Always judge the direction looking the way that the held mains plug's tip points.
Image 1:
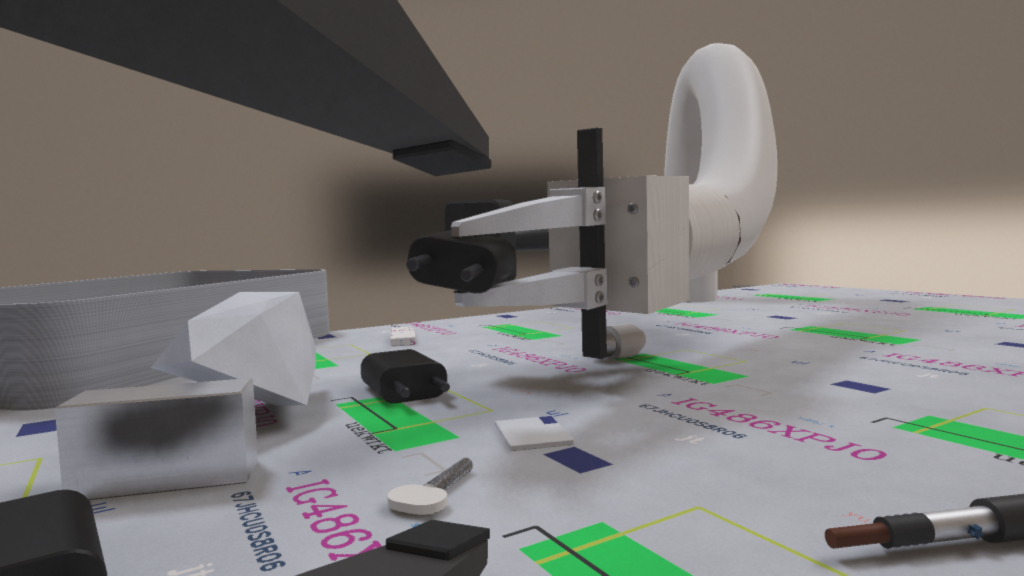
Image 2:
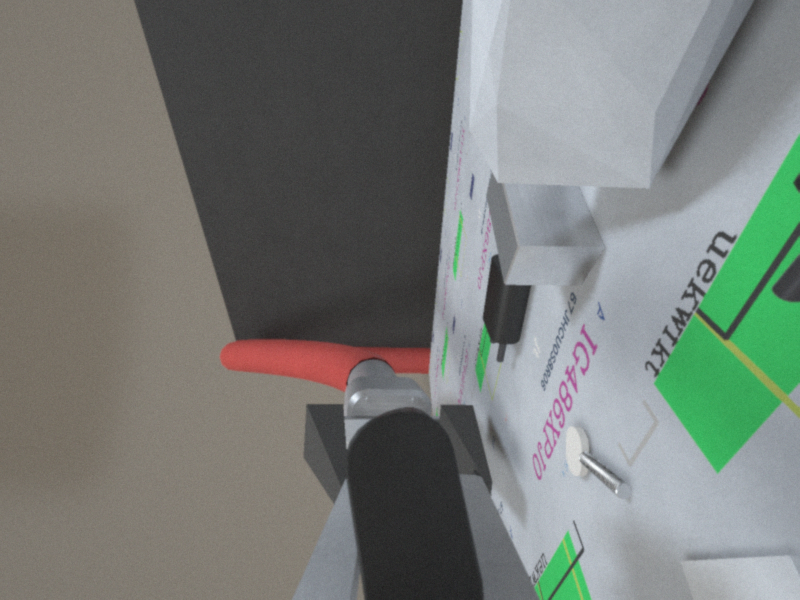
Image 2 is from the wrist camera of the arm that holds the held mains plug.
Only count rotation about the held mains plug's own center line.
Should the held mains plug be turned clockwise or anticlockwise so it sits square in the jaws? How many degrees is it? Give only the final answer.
12 deg clockwise

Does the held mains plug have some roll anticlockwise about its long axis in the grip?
Yes

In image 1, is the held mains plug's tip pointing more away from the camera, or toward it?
Toward
